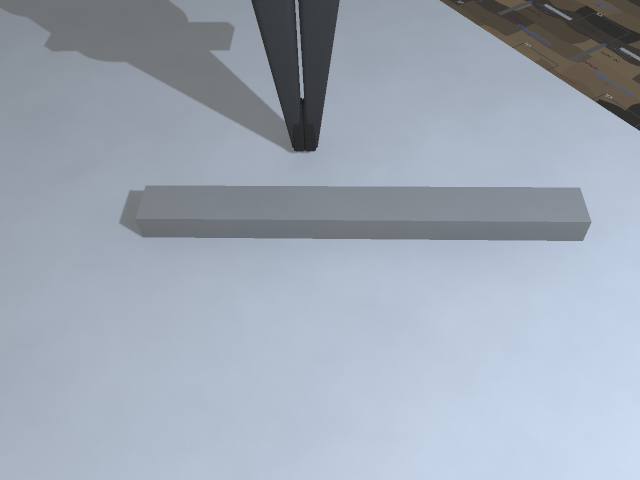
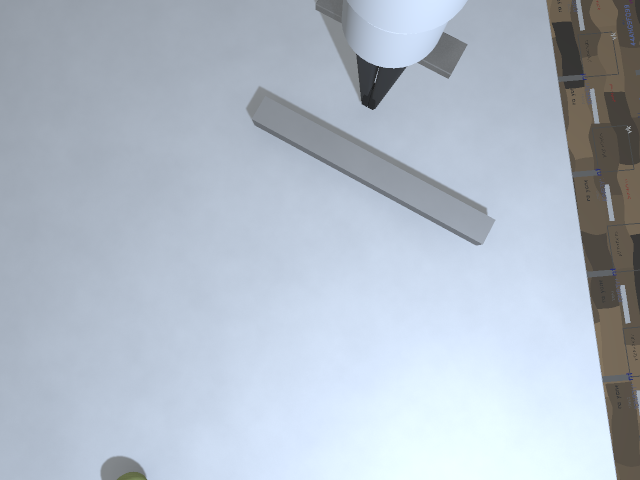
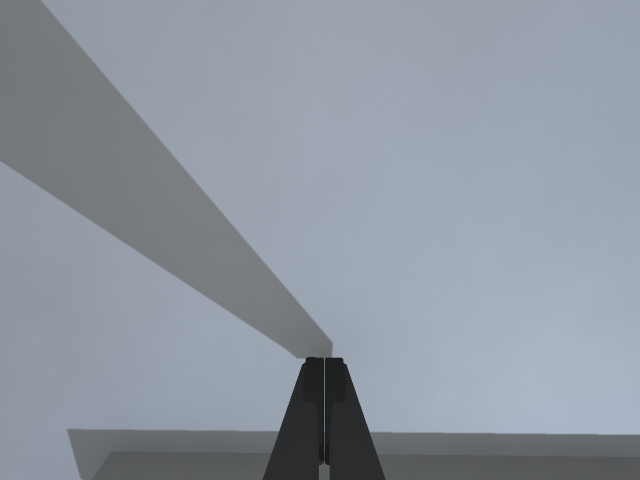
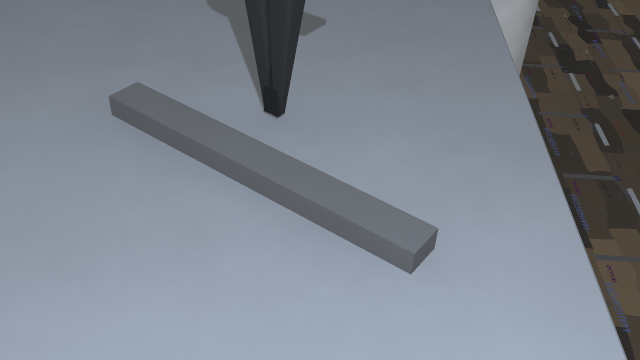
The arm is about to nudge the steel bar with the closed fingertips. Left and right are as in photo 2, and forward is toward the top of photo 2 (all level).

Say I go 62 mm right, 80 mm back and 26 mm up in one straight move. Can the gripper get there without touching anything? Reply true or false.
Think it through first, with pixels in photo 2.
Path of the gripper's tip: (369, 104) to (444, 179)
Height above the table: 4 mm to 31 mm
Nothing is in the way.
Answer: true
